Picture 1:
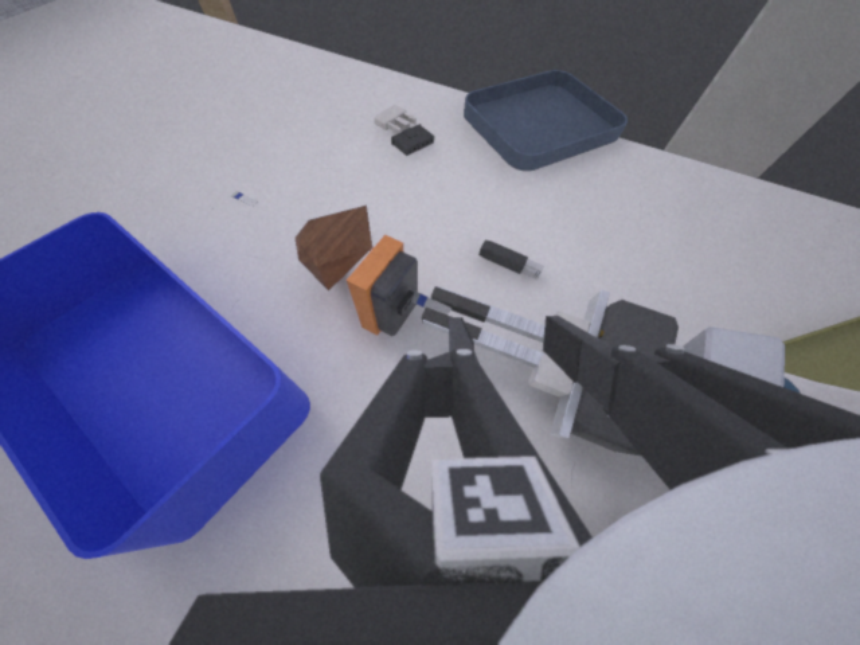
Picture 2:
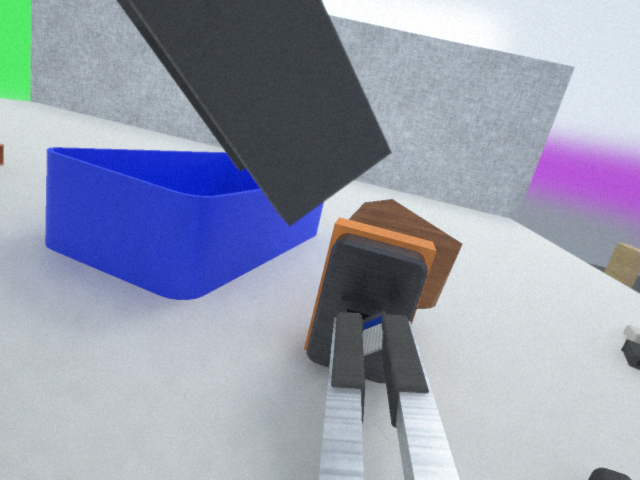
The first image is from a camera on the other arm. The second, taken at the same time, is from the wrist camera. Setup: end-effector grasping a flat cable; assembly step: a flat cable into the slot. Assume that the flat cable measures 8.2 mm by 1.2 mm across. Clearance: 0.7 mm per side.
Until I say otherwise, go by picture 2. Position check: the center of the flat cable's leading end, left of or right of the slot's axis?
Right
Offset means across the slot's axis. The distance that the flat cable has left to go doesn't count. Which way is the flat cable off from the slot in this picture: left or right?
right
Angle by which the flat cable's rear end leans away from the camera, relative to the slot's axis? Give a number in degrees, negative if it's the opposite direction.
-1
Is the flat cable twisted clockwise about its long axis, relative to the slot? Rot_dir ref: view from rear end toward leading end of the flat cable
No
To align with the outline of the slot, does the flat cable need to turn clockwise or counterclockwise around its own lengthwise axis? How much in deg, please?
41° clockwise
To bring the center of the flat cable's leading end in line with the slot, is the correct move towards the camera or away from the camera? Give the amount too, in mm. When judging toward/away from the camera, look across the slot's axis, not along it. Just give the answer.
1.4 mm away
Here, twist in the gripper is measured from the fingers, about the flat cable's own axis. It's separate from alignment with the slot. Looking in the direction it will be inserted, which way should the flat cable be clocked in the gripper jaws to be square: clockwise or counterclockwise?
Clockwise
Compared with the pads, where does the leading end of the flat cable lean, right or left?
Right
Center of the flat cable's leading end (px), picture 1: (413, 296)
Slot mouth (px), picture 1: (408, 304)
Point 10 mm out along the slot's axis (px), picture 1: (420, 310)
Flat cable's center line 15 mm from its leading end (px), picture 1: (432, 305)
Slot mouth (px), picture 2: (358, 315)
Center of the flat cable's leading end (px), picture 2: (375, 315)
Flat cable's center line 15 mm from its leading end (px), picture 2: (372, 333)
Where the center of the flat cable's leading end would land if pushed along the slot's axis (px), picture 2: (375, 315)
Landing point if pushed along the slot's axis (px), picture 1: (413, 295)
